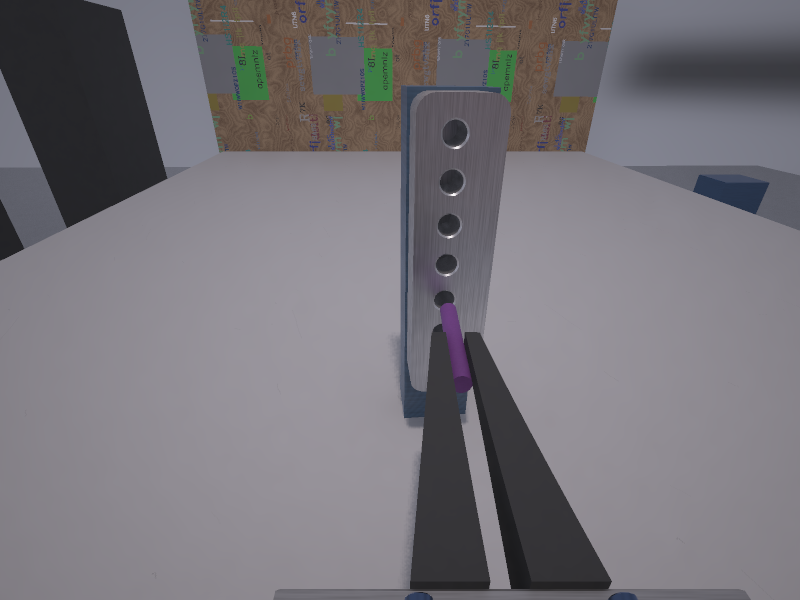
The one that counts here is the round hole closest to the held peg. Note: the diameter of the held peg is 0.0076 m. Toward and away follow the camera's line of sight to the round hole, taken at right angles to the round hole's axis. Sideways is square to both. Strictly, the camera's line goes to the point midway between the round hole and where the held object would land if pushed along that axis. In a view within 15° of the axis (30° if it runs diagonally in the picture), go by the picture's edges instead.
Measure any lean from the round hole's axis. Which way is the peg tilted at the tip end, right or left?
Right
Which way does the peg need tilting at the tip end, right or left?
Left
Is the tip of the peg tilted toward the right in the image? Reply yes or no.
yes
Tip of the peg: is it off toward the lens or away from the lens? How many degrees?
Away from the lens, 2.8°
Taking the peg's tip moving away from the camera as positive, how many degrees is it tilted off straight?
2.8°
